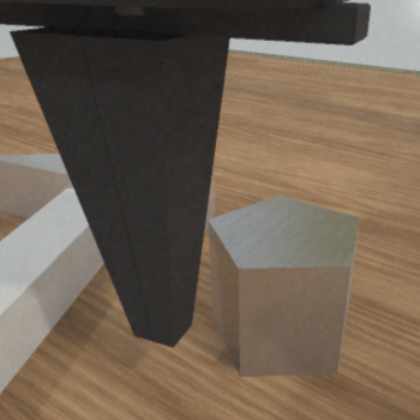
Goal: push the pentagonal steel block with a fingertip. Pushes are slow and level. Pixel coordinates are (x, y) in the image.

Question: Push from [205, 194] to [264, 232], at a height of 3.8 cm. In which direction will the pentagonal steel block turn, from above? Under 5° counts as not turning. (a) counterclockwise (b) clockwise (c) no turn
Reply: c

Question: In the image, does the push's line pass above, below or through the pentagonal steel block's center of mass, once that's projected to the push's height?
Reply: Through it

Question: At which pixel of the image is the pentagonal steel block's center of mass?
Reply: [284, 283]

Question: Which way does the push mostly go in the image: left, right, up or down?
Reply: right
